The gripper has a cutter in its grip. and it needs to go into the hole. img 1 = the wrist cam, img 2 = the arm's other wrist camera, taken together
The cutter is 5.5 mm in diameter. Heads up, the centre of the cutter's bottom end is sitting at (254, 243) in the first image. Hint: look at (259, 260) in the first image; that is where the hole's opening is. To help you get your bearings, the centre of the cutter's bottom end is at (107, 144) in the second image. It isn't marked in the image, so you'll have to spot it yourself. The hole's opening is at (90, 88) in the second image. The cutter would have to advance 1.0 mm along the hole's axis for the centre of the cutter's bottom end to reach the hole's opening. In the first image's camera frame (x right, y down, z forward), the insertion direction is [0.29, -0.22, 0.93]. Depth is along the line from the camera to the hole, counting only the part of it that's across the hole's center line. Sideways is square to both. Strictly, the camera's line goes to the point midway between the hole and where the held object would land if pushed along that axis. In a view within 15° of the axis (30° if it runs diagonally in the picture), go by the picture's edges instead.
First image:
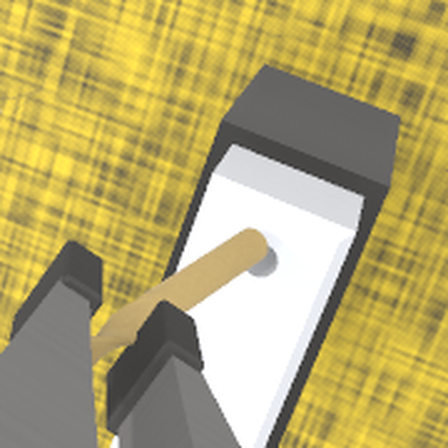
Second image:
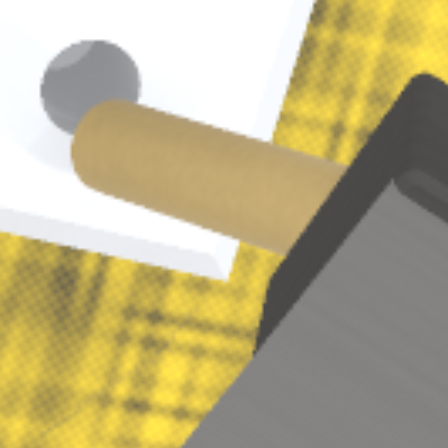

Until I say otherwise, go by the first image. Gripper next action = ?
Swing the cutter's tail end 18.8 deg to the right and 11.5 deg toward the viewer, pivoting on its leading end. Shift the cutter 0.18 cm to the right and 0.27 cm away from the viewer. Then push it straight in.
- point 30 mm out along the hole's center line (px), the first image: (224, 341)
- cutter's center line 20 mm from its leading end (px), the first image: (183, 291)
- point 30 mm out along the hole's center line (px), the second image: (185, 247)
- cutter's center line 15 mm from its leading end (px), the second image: (248, 189)
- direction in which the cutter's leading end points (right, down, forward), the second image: [-0.62, -0.04, 0.78]
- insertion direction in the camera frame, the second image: [-0.29, -0.12, 0.95]
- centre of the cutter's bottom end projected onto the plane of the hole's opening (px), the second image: (104, 139)
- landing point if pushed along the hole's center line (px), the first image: (255, 241)
